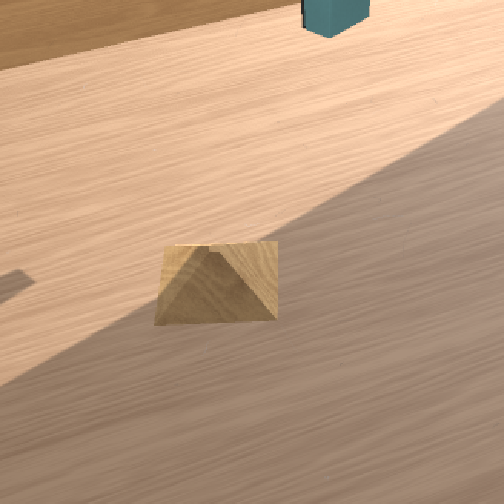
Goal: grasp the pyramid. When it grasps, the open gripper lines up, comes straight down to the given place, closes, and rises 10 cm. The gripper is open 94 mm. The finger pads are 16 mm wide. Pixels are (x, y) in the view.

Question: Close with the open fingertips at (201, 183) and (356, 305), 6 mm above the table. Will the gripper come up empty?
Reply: Yes.
